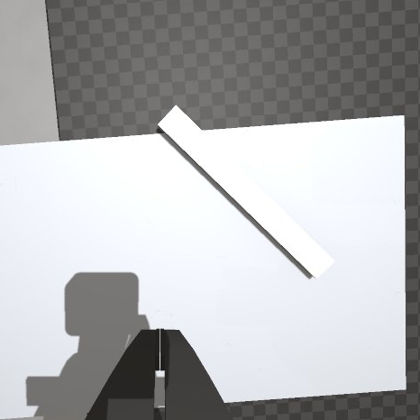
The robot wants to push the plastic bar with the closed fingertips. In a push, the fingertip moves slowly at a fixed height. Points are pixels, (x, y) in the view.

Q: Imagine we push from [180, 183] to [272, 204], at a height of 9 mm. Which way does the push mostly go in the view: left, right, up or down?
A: right

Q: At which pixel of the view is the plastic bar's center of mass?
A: [245, 193]

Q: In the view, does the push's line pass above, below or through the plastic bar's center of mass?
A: Through it

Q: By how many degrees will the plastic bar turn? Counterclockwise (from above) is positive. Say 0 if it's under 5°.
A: 0
